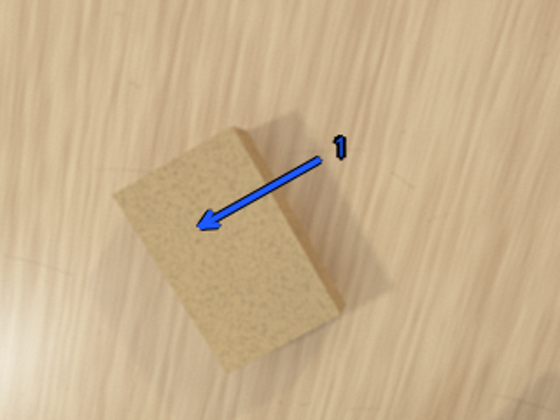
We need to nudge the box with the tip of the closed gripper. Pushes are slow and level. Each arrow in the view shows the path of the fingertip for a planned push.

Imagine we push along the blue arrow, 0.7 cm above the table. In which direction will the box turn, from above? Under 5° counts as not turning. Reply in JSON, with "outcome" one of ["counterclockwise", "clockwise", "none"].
{"outcome": "counterclockwise"}

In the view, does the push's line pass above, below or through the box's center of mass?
Above it

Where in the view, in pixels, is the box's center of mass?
[237, 253]

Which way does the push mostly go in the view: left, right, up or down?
left
